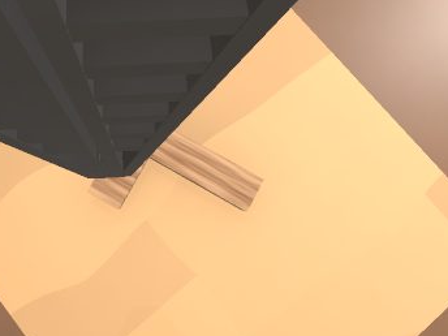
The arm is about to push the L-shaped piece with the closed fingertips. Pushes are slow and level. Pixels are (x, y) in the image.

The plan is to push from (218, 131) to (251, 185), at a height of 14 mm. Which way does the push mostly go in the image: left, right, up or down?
down

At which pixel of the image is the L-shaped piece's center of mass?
(168, 163)

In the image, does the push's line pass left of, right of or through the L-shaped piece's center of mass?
Right of it

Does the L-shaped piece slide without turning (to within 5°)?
No.
